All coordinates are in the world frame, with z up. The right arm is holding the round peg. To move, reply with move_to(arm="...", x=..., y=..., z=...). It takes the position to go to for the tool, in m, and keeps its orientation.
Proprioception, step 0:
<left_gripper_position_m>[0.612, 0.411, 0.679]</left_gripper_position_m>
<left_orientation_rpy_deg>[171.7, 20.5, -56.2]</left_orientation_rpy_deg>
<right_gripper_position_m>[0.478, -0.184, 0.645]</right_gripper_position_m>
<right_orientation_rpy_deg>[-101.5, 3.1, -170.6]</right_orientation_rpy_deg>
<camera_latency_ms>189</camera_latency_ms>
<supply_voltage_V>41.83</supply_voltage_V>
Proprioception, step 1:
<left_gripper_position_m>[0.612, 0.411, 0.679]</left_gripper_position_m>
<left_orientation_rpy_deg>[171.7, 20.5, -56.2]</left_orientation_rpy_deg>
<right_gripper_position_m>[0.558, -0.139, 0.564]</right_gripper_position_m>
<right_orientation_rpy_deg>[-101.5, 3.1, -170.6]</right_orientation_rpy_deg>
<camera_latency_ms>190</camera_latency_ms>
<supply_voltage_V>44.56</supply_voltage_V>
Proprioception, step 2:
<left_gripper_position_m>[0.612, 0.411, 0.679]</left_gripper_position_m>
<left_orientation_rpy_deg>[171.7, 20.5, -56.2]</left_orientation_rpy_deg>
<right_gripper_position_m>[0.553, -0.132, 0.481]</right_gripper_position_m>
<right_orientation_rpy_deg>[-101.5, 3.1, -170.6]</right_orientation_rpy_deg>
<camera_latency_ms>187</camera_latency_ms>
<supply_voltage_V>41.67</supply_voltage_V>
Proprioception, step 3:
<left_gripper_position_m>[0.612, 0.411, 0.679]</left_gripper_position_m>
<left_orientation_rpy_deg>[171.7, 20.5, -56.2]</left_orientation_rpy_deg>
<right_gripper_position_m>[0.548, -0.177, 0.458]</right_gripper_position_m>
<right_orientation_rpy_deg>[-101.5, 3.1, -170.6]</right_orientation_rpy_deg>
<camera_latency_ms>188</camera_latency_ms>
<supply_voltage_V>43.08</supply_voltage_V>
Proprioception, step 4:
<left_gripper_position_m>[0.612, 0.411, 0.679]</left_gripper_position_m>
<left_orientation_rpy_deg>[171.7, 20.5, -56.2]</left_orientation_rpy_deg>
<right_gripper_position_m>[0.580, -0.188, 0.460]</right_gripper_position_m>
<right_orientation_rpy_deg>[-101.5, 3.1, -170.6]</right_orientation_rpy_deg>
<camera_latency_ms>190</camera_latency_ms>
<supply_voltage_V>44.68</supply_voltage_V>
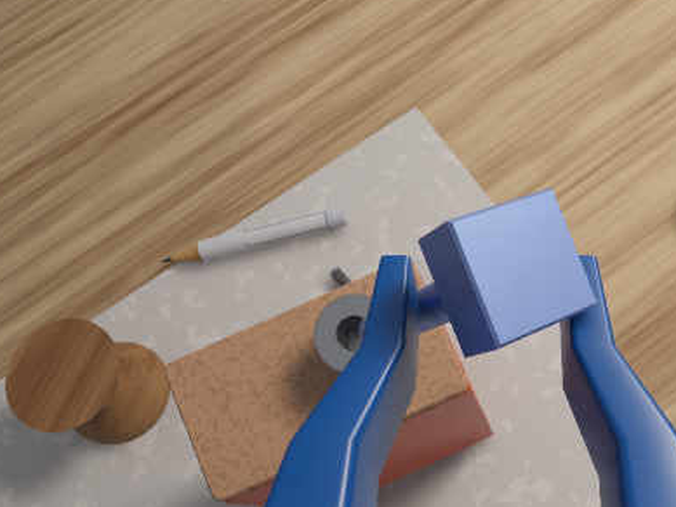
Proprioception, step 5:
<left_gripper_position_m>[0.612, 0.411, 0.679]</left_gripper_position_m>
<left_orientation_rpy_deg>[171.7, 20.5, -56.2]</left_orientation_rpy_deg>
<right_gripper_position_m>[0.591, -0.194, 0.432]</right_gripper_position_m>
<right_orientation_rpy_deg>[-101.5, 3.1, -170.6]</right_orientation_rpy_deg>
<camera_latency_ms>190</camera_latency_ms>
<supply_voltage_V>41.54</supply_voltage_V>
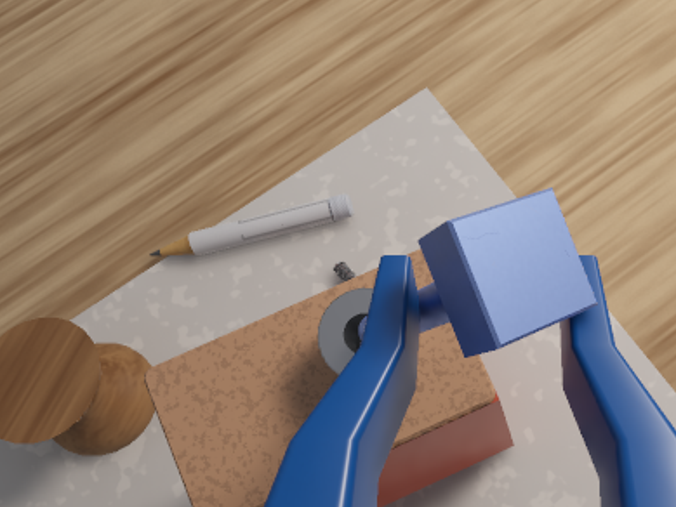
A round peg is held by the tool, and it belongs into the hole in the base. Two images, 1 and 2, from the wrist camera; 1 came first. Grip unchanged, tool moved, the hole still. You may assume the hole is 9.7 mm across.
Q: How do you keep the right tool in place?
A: move_to(arm="right", x=0.591, y=-0.194, z=0.432)
